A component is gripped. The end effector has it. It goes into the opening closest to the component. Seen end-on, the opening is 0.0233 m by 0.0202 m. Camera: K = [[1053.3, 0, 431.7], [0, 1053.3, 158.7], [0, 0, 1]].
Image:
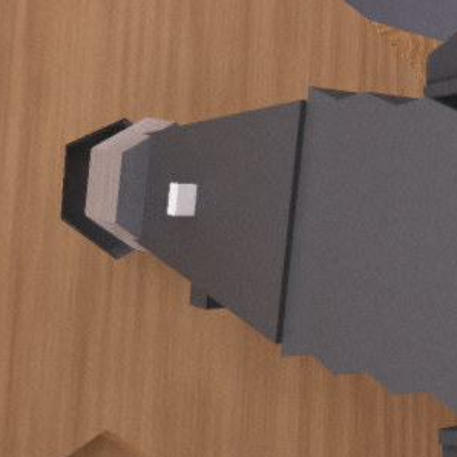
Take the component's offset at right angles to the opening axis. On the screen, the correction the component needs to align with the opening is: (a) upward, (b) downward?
(b) downward
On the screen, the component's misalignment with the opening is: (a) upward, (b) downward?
(a) upward
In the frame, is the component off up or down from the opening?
up
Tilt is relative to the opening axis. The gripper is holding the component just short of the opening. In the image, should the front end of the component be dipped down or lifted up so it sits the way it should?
down
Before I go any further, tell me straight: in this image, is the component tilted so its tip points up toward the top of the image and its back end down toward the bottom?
Yes
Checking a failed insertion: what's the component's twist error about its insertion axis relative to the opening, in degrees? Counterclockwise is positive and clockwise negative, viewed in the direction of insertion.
4.5°
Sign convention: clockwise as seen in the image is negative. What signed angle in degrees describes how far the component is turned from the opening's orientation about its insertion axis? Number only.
4.5
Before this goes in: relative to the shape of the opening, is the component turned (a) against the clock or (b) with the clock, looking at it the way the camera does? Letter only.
a
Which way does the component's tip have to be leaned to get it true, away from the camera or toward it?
Away
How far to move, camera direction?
2.9 mm away from the camera.
